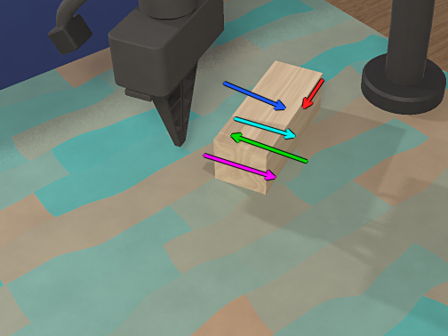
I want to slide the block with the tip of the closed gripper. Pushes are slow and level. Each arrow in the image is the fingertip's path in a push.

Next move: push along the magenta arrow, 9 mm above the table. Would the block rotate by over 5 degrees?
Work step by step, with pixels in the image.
The push goes from [204, 155] to [273, 177].
In the image, it goes mostly right.
The center of mass is at [270, 123]. Projected to the push's height, it's at [270, 135].
The push's line passes below the center of mass.
Pushing right, below the center of mass, turns it counterclockwise.
Answer: Yes.
